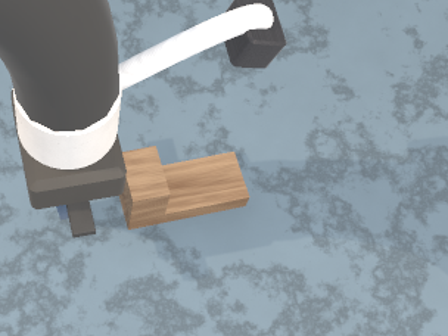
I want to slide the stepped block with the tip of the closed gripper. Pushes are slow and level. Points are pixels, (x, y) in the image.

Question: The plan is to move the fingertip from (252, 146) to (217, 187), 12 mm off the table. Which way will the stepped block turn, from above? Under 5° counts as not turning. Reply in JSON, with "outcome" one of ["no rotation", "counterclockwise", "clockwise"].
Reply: {"outcome": "clockwise"}
